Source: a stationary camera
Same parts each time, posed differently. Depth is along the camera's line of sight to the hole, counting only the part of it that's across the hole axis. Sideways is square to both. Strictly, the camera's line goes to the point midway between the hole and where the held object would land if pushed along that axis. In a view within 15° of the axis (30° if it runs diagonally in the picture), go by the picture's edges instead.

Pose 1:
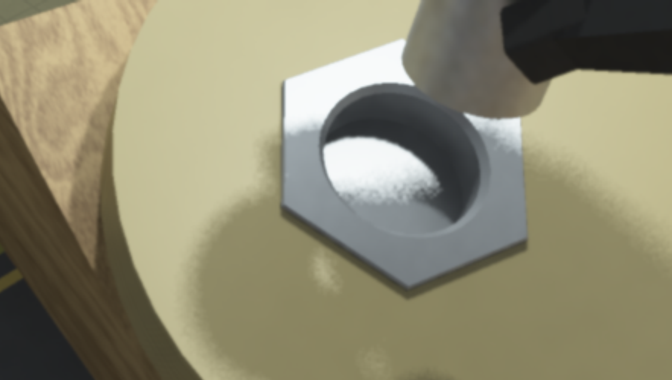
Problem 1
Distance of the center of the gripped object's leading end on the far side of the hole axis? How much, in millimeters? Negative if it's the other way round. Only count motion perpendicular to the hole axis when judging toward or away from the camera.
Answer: -2
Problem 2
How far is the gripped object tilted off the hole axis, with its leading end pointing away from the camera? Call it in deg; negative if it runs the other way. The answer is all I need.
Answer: -19.2
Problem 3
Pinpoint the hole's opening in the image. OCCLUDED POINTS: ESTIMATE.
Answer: (405,158)
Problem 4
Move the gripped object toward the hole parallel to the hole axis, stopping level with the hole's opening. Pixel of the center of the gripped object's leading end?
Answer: (407,170)

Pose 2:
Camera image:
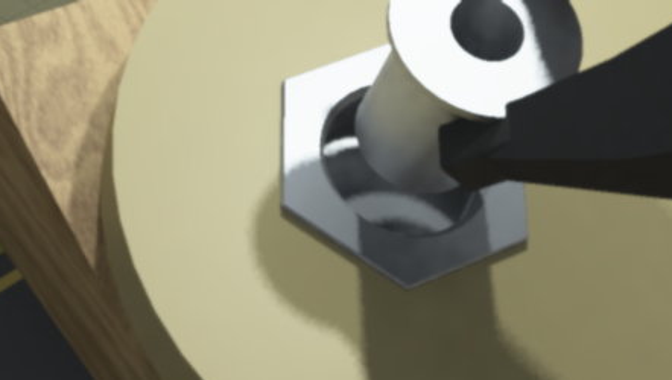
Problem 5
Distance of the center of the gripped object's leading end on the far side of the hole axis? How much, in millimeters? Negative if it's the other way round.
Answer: +4
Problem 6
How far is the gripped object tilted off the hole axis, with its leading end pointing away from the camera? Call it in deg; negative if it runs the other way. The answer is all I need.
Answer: +2.4
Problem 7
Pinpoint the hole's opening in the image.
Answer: (405,158)
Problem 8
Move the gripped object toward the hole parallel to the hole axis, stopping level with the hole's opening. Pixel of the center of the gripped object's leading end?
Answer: (414,140)
